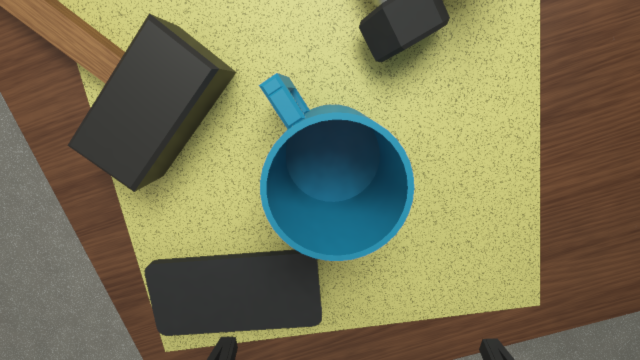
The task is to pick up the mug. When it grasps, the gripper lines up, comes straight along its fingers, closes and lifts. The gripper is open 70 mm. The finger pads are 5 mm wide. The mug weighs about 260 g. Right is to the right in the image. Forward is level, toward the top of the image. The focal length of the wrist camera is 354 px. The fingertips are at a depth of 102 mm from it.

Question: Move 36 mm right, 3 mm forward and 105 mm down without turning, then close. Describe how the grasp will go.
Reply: It's held firmly, and lifts cleanly.

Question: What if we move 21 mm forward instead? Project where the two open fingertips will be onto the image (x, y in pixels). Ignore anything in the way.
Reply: [232, 276] and [488, 278]

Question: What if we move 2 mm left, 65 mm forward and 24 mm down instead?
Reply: [237, 109] and [463, 109]

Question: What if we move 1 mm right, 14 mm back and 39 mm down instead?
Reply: [264, 305] and [438, 306]

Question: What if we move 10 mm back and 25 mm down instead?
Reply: [255, 319] and [447, 320]
